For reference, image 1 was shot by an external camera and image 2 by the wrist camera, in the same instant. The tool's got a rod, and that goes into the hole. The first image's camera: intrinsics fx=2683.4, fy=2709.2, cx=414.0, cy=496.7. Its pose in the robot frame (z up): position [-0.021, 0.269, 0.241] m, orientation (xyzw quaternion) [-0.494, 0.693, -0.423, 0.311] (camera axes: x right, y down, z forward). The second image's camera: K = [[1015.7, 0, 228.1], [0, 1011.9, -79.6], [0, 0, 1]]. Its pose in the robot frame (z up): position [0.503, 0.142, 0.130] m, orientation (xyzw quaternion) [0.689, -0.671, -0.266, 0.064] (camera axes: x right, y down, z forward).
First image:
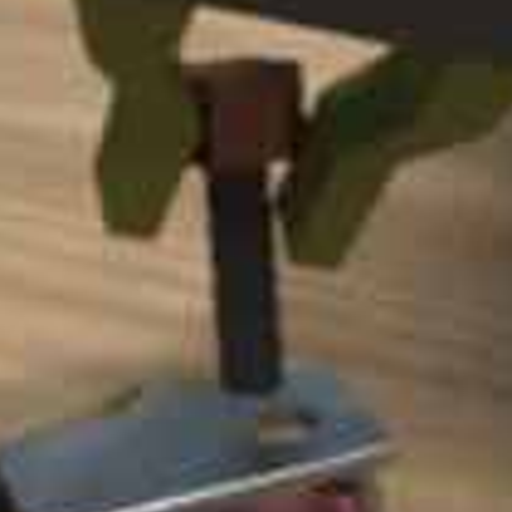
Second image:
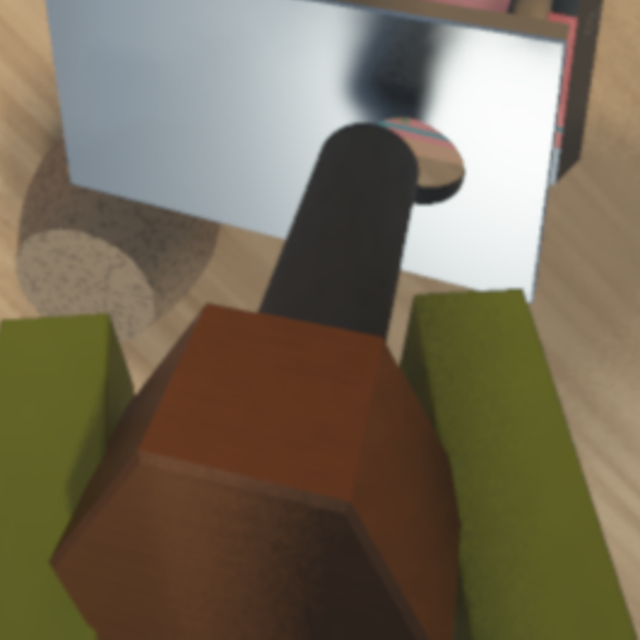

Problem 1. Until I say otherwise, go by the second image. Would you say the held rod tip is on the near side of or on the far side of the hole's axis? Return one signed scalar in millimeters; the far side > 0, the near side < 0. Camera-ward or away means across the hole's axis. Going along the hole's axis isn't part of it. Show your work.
The second image: leading end at (369, 161), hole at (411, 163)
The first image: leading end at (253, 390), hole at (283, 424)
Let g be the gap along the axis, d the offset away from the second image's camera, and s the offset to the right in the second image
s ≈ -4.7 mm
In the second image it looks 1.8 mm out along the axis: 0.66 g + 0.75 d + 0.02 s = 1.8
In the first image it looks 7.0 mm out along the axis: 0.9 g - 0.44 d - 0.02 s = 7.0
Solving: g = 6.2 mm, d = -3.0 mm
Final answer: -3.0
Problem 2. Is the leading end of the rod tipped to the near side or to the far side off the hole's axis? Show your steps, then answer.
Leading end at (369, 161)
50 mm back along its center line: (271, 502)
If it were straight, that would be at (204, 555)
The difference has a component of 66.1 px to the near side
At about 7.09 px/mm, that's 66.1 / 7.09 = 9.3 mm
Its rear end leans asin(9.3 / 50) = 11° that way, so its leading end points to the far side
Final answer: Far side
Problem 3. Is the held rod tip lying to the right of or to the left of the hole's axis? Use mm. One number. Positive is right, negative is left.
-4.7
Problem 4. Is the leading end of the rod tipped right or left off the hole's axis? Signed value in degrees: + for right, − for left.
-4
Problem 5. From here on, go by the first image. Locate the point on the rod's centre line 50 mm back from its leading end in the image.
(232, 121)
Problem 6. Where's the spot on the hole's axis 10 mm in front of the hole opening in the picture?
(275, 376)
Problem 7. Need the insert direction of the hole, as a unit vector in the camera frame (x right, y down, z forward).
[0.11, 0.87, 0.47]
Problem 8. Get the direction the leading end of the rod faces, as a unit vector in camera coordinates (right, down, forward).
[0.06, 0.95, 0.30]
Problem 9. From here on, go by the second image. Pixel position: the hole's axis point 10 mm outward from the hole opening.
(392, 216)
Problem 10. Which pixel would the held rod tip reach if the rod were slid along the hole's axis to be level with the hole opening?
(382, 130)
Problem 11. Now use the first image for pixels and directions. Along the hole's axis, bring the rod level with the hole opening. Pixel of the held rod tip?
(257, 420)
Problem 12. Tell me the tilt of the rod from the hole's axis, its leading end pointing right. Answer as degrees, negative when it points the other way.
-4
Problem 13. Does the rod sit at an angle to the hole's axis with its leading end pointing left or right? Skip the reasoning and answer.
Left
